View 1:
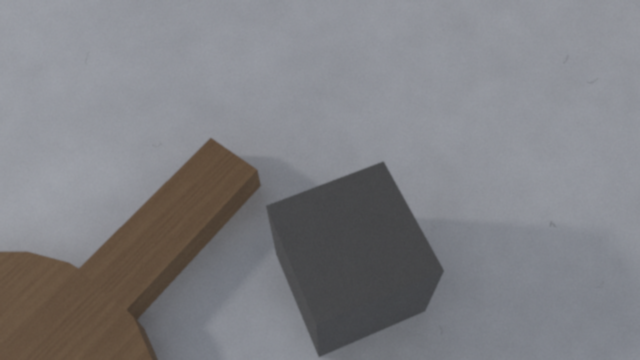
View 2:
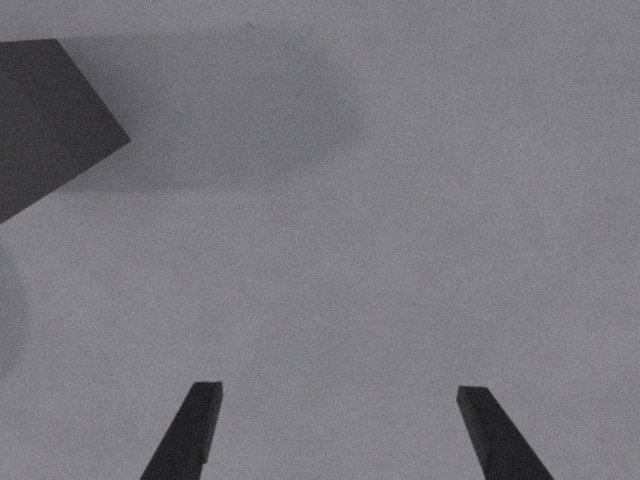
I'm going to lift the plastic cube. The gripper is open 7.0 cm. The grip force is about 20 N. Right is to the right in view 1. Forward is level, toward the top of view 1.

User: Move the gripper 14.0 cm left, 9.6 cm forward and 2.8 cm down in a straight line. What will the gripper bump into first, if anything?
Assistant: Nothing
